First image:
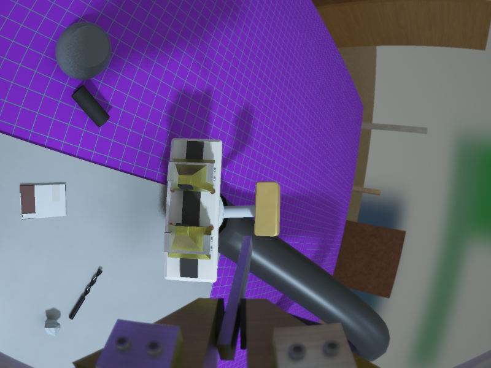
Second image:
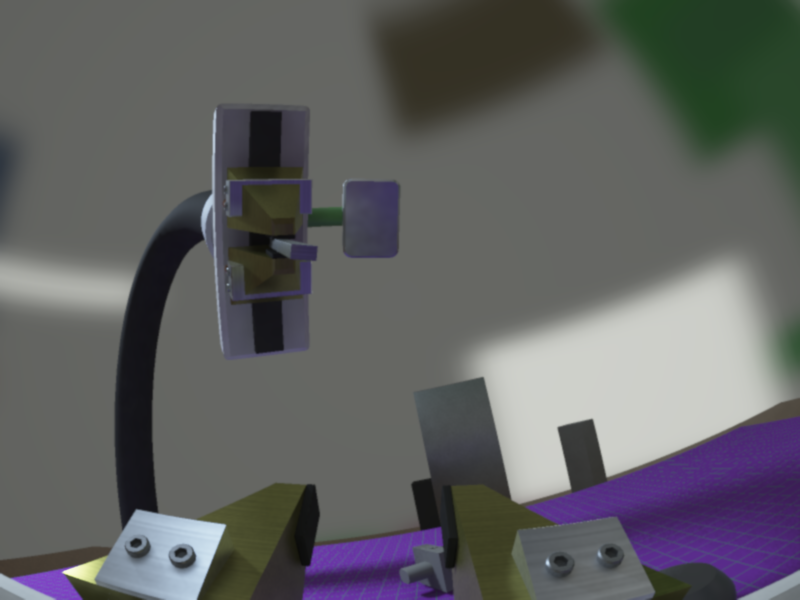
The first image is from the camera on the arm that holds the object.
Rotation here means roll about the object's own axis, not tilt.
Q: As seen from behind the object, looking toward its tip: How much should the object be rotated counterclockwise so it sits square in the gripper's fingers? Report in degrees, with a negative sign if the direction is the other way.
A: -7
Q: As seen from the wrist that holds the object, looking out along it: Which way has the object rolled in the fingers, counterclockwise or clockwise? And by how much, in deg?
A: 7° counterclockwise
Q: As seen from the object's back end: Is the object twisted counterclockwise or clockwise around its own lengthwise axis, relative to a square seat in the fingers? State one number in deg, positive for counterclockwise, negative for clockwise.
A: 7
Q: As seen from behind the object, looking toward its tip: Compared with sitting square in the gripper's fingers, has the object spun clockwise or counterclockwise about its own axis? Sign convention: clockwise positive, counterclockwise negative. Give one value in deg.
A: -7
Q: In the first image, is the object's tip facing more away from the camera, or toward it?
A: away
